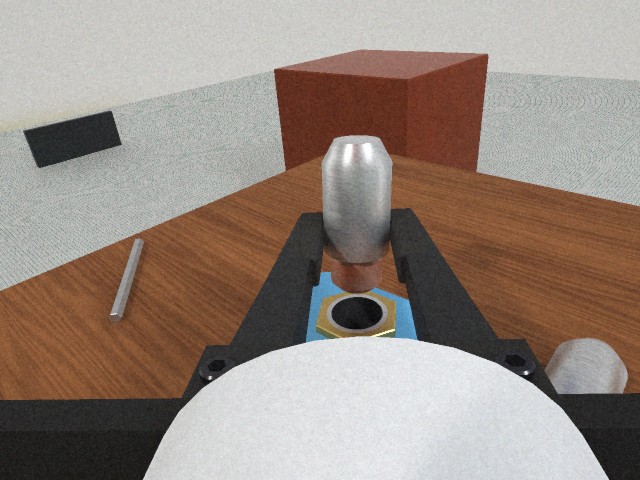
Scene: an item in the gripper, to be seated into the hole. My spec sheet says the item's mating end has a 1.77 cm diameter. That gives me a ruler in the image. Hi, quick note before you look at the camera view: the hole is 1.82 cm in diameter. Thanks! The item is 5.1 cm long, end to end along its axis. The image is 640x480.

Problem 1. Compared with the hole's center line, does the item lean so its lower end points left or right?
left

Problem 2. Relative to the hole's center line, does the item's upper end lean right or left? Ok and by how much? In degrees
right, 2°

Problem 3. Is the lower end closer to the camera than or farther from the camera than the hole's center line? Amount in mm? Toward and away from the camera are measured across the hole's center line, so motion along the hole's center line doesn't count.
farther, 4 mm

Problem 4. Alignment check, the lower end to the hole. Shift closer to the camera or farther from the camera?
closer

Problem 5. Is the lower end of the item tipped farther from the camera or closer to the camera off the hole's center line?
closer

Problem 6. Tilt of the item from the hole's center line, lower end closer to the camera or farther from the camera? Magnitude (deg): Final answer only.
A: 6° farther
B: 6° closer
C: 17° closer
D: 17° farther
B
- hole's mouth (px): (356, 312)
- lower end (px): (356, 284)
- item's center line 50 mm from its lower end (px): (356, 142)
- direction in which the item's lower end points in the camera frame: [0.03, 0.92, 0.39]

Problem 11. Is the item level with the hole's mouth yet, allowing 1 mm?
no
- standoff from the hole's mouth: 9 mm
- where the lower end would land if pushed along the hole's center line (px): (357, 305)
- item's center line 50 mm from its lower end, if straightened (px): (350, 147)
